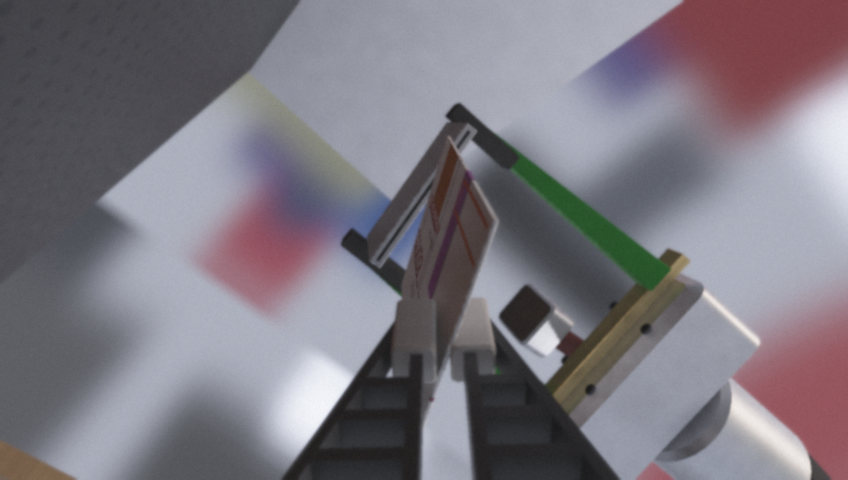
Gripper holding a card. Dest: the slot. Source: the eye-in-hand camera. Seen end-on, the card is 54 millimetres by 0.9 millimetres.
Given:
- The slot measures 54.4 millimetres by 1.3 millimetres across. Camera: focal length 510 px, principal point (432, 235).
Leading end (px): (424, 213)
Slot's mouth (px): (422, 197)
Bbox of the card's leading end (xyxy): [402, 139, 448, 280]
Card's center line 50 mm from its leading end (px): (434, 275)
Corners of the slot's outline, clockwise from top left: (466, 132), (469, 134), (380, 259), (377, 257)
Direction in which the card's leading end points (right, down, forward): [-0.06, -0.34, 0.94]
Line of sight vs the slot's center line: 12°
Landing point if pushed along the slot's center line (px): (423, 211)
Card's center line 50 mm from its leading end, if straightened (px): (452, 251)
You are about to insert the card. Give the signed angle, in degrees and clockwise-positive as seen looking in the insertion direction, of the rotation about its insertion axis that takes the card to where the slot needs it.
+20°
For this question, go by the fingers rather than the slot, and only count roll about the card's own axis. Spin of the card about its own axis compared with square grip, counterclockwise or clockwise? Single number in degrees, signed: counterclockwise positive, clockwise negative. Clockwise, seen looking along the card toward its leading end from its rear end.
-19
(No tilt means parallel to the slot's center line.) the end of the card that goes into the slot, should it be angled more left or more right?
left
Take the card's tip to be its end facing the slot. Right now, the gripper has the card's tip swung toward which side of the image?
Right
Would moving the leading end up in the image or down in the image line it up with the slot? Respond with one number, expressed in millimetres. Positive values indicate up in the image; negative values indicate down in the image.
5.0
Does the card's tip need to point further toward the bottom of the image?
Yes
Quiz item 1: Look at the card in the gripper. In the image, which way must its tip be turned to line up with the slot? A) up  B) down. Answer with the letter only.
B
